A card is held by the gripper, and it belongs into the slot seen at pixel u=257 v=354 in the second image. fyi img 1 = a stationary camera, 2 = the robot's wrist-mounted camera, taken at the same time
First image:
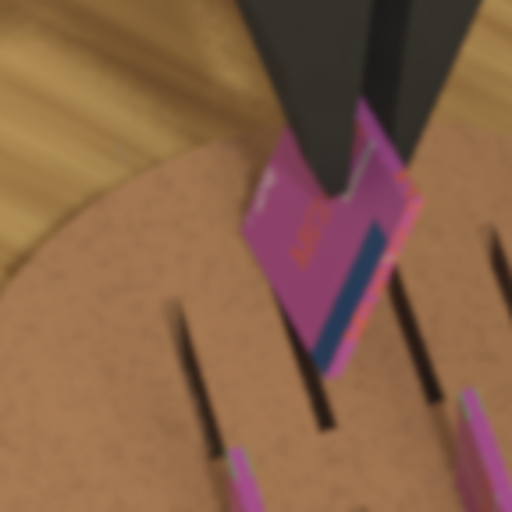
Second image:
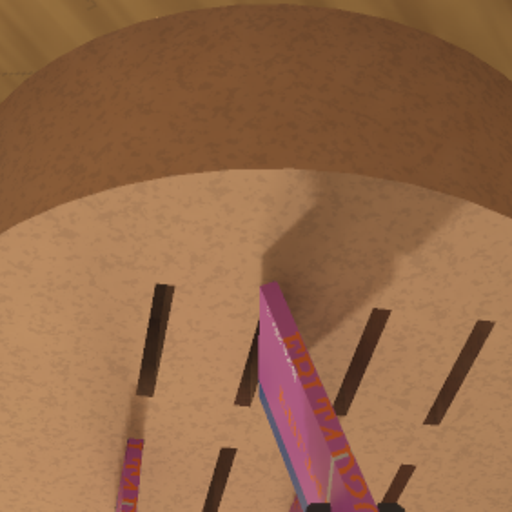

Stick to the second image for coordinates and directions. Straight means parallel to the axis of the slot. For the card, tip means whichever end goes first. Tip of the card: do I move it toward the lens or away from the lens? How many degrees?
Away from the lens, 2°
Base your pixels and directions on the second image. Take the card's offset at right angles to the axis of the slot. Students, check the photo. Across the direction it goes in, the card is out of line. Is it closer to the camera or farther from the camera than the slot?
Closer
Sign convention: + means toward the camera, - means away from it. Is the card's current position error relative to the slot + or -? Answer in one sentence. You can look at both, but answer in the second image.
The error is +.
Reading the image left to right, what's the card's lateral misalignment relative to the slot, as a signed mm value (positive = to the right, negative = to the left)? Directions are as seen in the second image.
+1.1 mm
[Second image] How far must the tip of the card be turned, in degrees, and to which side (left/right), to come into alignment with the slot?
20 degrees, right
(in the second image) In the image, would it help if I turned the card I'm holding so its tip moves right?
Yes
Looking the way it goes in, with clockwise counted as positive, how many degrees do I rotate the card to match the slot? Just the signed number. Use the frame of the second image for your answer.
+10
